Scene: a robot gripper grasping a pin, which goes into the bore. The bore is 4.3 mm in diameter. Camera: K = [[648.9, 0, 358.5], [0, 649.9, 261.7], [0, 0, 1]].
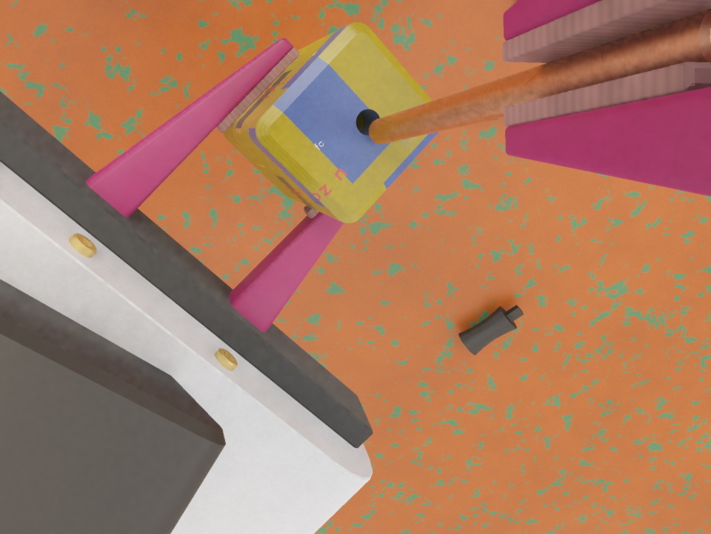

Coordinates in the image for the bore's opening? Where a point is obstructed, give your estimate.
[368, 122]
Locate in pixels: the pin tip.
[379, 131]
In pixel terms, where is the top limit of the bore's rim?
[368, 108]
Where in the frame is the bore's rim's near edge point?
[355, 122]
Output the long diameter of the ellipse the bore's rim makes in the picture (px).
27
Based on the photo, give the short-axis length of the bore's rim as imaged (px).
24
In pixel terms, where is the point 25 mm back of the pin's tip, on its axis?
[447, 113]
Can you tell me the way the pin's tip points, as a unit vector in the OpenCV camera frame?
[-0.32, -0.09, 0.94]
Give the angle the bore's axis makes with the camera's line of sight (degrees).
19
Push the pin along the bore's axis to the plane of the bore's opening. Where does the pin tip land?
[377, 131]
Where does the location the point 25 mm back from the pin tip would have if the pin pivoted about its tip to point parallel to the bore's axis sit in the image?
[446, 132]
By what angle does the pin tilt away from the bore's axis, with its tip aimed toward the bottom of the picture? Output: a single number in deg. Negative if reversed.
6
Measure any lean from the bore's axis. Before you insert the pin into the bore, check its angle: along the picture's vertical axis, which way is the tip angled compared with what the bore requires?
Down
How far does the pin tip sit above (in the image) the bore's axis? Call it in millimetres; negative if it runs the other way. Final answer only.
-1.5
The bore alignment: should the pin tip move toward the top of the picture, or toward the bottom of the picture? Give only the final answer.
Up
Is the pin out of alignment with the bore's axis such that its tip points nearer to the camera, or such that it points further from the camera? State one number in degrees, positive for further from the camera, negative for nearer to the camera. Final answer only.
-1
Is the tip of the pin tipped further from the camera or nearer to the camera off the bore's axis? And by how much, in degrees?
1° nearer
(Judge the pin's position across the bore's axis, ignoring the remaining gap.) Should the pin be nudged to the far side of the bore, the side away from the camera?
No
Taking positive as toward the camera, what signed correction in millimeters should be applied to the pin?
+1.5 mm
